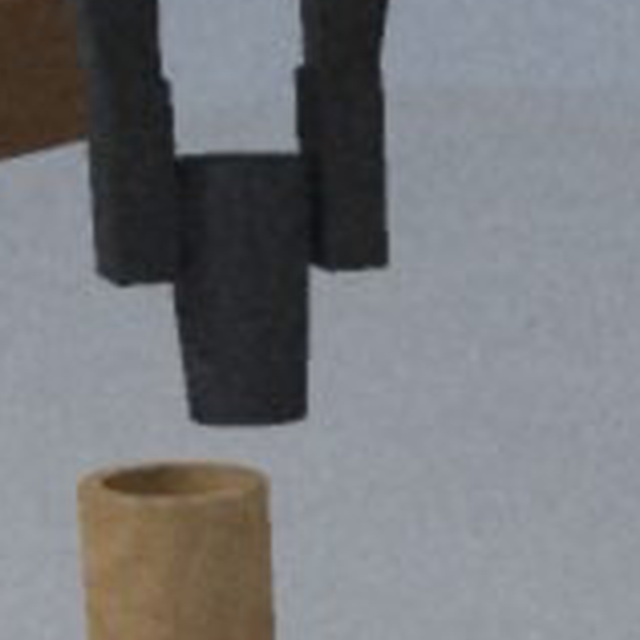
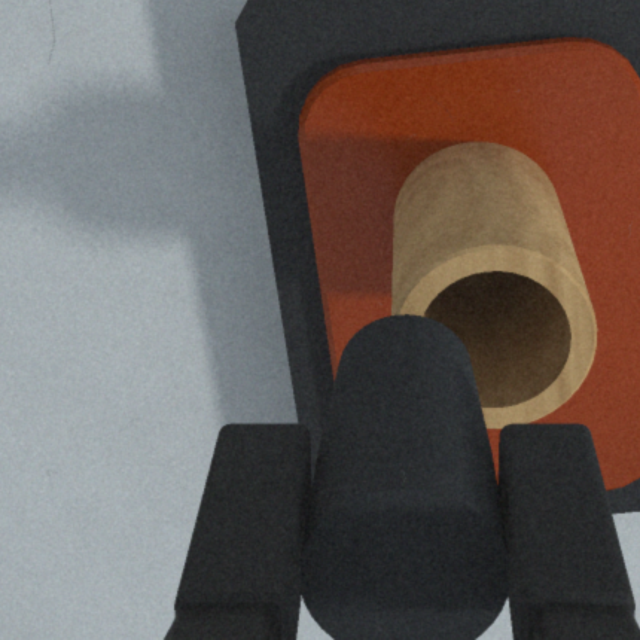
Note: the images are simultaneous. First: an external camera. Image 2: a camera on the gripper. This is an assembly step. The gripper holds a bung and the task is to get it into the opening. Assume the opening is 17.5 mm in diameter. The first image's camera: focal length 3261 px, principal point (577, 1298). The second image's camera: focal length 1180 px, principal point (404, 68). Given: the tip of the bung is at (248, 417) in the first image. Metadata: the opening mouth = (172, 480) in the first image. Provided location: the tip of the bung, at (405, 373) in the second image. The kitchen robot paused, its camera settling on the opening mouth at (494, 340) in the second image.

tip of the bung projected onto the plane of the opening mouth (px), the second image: (405, 341)
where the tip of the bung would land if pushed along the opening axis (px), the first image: (251, 473)
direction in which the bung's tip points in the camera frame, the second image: [0.00, -0.32, 0.95]
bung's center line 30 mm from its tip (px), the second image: (404, 574)
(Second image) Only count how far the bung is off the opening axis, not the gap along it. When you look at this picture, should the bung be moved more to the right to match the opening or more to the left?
right
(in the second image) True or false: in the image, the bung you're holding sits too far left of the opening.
True
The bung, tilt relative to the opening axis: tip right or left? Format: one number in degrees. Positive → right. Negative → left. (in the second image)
0
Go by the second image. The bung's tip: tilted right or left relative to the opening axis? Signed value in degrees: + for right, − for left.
0
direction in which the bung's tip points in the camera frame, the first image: [0.02, 0.91, 0.41]
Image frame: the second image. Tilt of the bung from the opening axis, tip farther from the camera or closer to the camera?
closer
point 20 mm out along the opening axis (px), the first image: (163, 313)
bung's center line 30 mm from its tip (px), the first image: (234, 162)
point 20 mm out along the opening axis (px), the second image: (509, 444)
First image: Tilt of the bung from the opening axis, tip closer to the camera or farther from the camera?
closer
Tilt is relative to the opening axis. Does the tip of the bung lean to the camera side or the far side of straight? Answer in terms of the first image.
It leans to the camera side, by 2°.
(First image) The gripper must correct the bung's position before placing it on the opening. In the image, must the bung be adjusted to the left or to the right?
To the left
